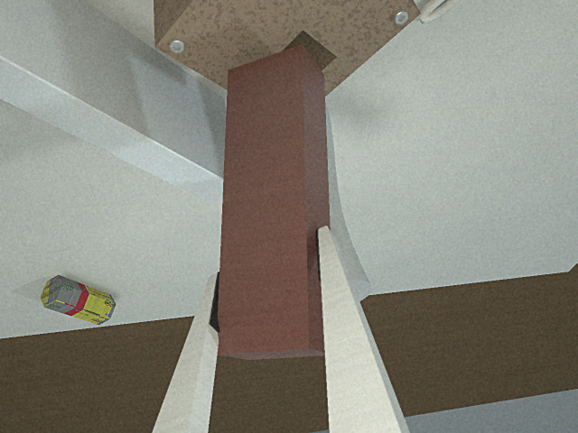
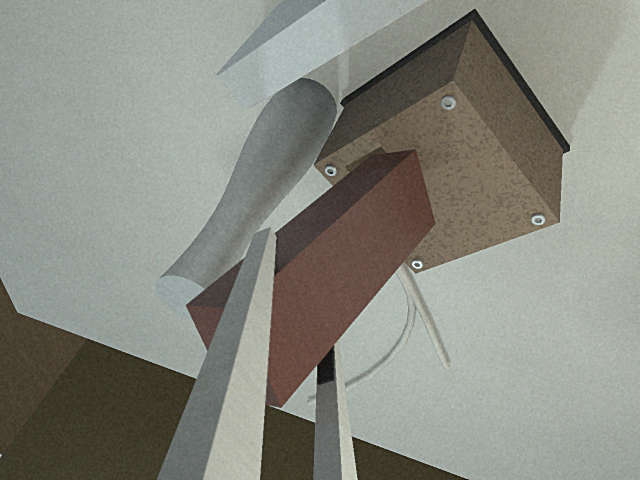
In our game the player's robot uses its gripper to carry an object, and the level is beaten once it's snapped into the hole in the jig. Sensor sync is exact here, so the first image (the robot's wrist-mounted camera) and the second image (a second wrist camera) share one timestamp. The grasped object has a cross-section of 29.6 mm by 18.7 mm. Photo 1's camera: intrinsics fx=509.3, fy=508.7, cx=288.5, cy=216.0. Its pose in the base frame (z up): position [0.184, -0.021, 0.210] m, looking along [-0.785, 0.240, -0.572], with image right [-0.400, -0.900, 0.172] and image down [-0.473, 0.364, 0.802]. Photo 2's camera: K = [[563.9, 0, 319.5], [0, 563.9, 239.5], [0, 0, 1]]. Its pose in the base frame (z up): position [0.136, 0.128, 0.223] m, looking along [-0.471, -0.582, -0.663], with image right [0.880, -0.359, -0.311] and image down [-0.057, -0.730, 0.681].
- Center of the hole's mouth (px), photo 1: [292, 70]
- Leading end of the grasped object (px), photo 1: [276, 72]
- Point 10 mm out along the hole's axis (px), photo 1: [297, 87]
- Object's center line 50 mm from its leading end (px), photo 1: [276, 199]
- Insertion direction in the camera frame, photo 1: [-0.17, -0.80, 0.57]
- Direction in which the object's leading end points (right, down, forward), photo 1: [-0.01, -0.93, 0.36]
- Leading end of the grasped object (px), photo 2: [403, 189]
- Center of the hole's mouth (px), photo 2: [386, 183]
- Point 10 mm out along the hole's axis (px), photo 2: [380, 199]
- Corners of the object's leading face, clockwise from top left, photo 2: [371, 155], [415, 149], [435, 223], [392, 225]
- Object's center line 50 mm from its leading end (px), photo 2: [334, 256]
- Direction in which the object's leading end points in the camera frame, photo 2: [0.53, -0.48, 0.70]
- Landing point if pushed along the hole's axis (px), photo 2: [408, 173]
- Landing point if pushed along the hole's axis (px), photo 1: [272, 55]
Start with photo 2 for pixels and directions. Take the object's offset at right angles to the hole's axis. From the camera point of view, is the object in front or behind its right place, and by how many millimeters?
In front, 8.9 mm
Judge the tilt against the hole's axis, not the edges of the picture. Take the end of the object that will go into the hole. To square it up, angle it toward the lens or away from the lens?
Toward the lens
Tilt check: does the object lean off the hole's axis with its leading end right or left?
Right
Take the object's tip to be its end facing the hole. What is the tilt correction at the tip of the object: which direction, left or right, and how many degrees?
Left, 16°
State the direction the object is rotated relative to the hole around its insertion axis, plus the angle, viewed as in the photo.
clockwise, 18°
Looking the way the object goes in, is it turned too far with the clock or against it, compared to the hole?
With it
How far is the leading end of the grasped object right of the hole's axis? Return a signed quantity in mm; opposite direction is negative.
+6.9
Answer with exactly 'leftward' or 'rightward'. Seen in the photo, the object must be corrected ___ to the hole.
leftward
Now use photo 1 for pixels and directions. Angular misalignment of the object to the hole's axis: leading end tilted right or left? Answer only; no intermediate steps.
Right
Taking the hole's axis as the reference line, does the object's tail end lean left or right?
Left
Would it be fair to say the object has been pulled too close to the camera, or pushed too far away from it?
pulled
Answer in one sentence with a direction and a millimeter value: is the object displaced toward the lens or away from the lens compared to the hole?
It is displaced 9.5 mm toward the lens.
